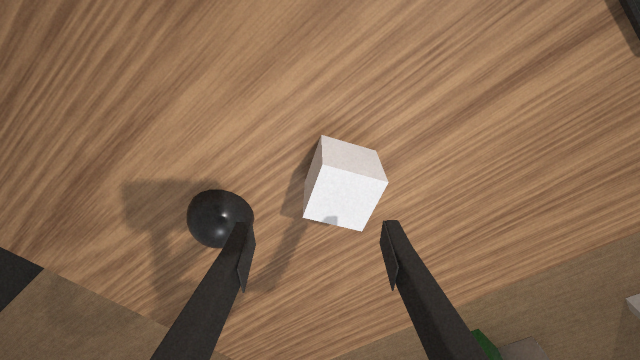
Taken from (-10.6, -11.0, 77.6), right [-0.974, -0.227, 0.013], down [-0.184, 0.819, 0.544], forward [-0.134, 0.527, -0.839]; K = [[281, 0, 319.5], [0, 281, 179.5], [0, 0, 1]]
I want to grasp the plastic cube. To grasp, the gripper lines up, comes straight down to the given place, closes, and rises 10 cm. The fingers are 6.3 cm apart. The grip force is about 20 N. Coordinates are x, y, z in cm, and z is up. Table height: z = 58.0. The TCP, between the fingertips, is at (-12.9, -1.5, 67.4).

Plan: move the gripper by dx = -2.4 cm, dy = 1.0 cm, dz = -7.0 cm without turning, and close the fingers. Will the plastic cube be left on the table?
No.

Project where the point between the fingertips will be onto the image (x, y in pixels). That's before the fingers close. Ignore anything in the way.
(346, 181)

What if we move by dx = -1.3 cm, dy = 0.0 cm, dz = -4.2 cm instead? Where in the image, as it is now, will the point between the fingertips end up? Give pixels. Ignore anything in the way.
(338, 189)

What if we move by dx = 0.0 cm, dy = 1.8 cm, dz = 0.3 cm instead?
(309, 262)

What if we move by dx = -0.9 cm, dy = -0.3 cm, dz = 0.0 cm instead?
(337, 231)

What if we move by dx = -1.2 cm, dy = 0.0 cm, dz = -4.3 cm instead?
(336, 187)
